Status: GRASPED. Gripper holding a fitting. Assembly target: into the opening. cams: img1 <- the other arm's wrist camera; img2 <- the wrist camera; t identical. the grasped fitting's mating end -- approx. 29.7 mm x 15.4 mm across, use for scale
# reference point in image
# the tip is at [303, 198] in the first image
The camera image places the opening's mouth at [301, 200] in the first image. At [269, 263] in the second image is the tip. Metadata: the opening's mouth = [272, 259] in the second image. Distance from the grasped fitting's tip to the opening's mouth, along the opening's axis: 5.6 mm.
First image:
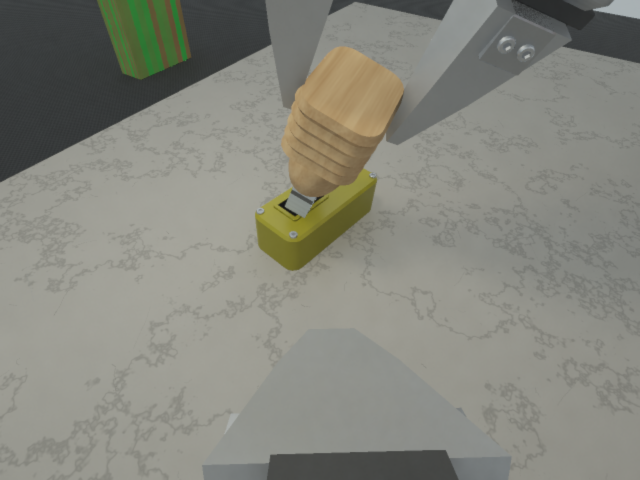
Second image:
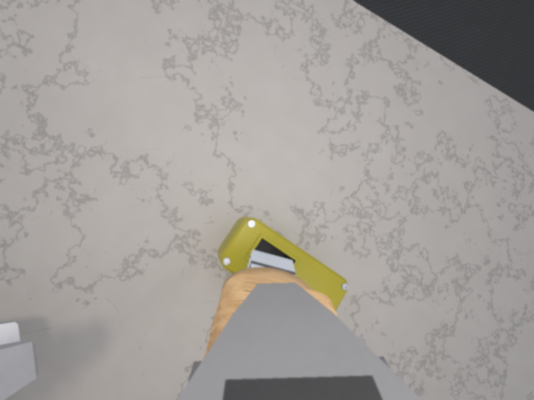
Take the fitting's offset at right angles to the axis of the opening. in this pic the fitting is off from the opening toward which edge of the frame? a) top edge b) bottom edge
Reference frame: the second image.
b
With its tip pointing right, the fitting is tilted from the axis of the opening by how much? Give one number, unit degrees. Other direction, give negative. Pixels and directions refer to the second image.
12
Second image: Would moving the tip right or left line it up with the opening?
Right
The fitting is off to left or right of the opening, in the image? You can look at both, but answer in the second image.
Left
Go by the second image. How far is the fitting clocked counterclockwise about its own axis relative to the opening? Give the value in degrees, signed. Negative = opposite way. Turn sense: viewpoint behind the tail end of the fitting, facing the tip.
19
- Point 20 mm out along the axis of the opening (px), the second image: [280, 264]
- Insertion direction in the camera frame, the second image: [-0.23, 0.02, 0.97]
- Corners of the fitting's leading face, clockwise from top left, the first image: [303, 179], [320, 190], [304, 217], [285, 207]
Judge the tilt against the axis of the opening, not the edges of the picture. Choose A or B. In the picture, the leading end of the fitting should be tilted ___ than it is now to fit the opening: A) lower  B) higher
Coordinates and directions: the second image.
A
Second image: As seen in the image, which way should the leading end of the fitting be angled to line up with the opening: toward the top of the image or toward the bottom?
bottom
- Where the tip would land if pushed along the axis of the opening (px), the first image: [303, 204]
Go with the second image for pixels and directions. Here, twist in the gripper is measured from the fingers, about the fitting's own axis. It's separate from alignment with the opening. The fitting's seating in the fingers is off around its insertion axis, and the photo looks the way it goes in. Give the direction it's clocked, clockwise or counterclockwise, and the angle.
clockwise, 18°
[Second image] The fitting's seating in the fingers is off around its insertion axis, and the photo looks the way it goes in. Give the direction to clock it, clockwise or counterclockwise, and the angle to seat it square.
counterclockwise, 18°
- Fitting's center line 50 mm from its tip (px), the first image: [326, 151]
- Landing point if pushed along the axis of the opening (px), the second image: [267, 262]
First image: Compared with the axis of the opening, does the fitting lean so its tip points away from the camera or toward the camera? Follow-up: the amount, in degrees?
Away, 15 deg
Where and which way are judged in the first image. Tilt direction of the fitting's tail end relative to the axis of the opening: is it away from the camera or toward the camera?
Toward
